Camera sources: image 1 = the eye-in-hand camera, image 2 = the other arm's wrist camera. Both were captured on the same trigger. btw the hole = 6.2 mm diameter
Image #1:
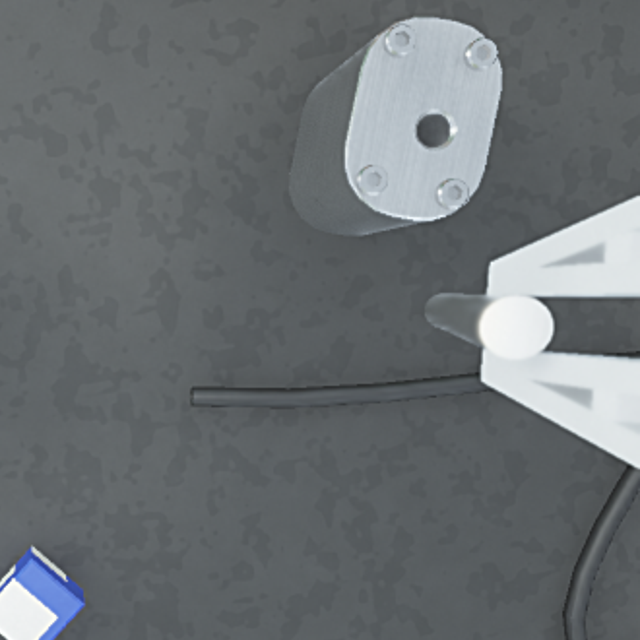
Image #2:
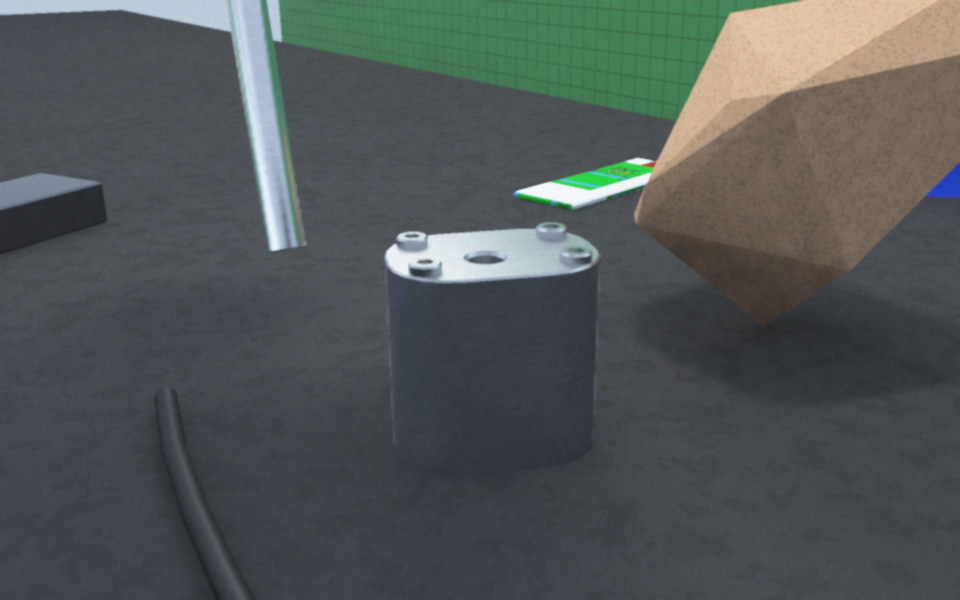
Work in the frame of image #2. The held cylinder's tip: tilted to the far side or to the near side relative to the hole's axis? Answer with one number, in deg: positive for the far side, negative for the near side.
-19
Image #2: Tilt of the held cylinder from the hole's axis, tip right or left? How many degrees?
6° right
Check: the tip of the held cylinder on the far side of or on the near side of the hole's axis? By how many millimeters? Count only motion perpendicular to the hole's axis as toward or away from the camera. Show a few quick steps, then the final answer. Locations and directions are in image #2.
Image #2: tip at (286, 249), hole at (485, 257)
Image #1: tip at (443, 310), hole at (435, 129)
Let g be the gap along the axis, d the offset away from image #2's camera, and s the offset to the right in image #2
s ≈ -31.4 mm
In image #2 it looks 1.5 mm out along the axis: 0.95 g + 0.31 d + 0.03 s = 1.5
In image #1 it looks -9.6 mm out along the axis: 0.44 g - 0.68 d + 0.58 s = -9.6
Solving: g = 5.5 mm, d = -9.1 mm
Answer: 9.1 mm to the near side
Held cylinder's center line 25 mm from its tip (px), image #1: (458, 314)
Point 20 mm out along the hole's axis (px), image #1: (494, 103)
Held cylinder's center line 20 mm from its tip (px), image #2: (265, 118)
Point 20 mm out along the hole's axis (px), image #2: (484, 137)
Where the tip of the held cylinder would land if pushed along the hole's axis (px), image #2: (289, 283)
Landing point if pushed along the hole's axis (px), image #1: (428, 310)
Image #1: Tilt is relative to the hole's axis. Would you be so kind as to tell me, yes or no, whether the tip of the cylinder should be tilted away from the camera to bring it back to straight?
No
